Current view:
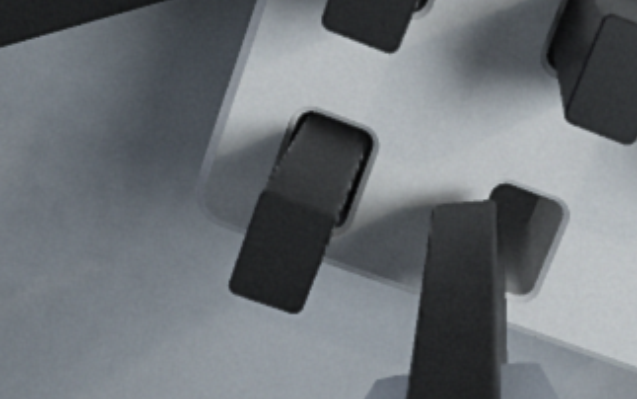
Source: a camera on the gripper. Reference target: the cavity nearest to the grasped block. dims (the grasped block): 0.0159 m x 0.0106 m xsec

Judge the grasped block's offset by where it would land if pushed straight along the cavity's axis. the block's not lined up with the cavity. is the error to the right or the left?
to the left
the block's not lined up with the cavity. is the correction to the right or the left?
to the right
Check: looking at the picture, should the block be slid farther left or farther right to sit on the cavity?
Farther right
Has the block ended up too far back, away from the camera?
No
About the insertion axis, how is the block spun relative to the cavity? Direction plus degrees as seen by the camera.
CCW 27°
